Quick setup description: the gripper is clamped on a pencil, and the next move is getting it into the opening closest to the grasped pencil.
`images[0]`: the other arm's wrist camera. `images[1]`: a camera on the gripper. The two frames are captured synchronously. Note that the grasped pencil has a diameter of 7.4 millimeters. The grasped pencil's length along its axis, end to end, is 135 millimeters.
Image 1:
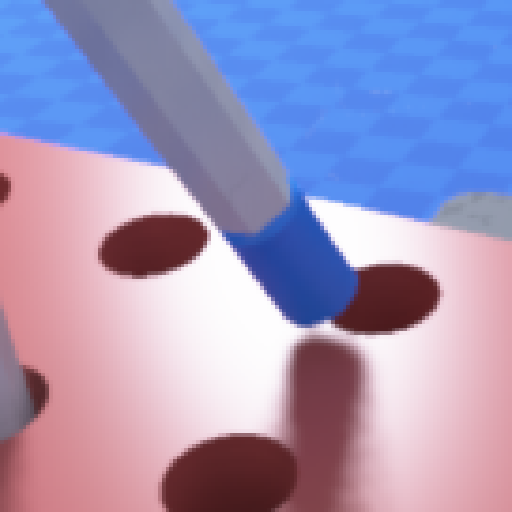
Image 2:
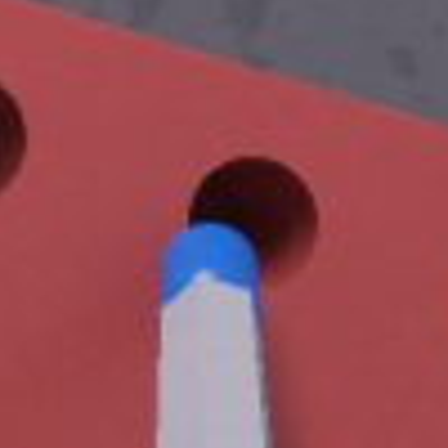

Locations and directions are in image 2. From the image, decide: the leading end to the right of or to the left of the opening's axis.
Left
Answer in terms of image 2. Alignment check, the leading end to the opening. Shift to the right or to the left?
Right
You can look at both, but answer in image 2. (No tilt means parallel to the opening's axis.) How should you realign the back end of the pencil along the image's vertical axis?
Tilt it up
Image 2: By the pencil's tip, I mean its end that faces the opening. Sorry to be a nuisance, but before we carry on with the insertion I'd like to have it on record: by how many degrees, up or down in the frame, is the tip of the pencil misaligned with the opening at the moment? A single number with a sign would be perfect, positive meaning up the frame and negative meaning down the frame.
+17°
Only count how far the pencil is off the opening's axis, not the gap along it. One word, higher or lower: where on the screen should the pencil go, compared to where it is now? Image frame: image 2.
higher
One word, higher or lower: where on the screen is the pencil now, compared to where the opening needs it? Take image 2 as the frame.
lower
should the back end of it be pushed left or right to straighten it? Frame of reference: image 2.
right
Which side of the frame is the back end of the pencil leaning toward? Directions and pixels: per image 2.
Left
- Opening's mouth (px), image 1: (380, 297)
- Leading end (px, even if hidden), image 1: (321, 298)
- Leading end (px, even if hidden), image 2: (209, 266)
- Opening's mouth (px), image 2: (253, 223)
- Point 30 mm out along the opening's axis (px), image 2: (371, 219)
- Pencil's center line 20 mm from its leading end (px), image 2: (212, 356)
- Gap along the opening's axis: 2.3 mm
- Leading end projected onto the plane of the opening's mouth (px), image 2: (202, 266)
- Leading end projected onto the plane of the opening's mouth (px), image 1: (325, 319)
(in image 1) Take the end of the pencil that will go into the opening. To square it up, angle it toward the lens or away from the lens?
Toward the lens
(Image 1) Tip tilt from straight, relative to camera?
13° away from the camera.
